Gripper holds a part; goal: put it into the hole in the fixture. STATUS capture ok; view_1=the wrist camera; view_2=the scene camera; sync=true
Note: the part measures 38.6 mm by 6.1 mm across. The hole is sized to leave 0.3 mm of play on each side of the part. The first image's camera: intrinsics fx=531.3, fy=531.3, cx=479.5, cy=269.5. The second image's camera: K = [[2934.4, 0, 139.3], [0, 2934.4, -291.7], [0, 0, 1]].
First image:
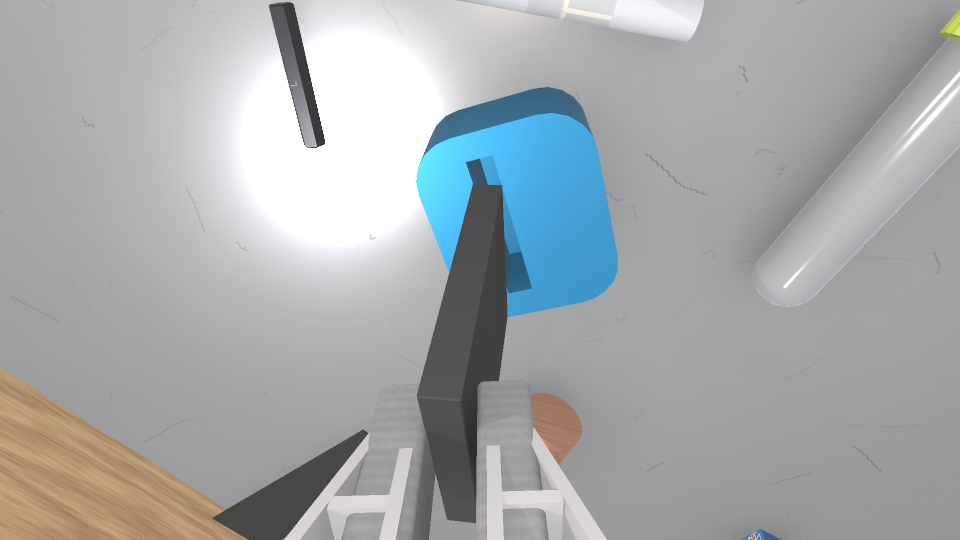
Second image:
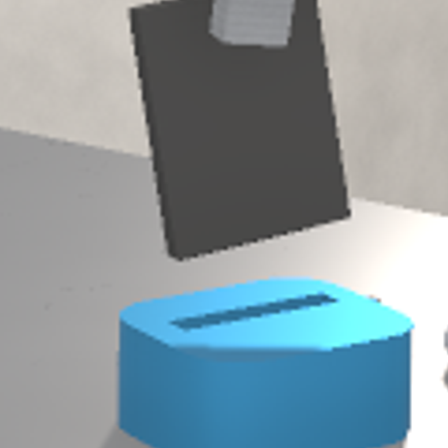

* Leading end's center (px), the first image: [492, 256]
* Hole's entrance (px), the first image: [501, 229]
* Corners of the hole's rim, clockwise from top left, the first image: [465, 162], [492, 155], [532, 288], [508, 293]
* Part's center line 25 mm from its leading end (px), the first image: [476, 339]
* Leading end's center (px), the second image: [260, 237]
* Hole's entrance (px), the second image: [255, 311]
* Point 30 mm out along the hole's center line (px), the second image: [258, 167]
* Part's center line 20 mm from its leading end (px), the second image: [244, 141]
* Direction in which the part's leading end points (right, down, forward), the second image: [0.16, 0.98, 0.07]
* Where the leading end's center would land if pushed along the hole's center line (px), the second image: [258, 308]
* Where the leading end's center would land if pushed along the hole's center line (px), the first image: [494, 225]
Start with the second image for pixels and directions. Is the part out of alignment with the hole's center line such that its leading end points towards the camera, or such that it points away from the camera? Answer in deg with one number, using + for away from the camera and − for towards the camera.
-1
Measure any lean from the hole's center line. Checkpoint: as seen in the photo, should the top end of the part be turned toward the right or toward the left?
right
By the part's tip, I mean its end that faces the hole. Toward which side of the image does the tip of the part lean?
Right
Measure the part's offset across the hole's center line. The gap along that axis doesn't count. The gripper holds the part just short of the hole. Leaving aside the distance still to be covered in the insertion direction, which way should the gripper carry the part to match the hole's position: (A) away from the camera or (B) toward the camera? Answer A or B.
B
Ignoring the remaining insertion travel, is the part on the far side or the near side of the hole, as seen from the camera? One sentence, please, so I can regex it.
It is on the far side.
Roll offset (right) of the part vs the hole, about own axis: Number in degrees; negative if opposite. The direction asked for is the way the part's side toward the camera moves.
-14
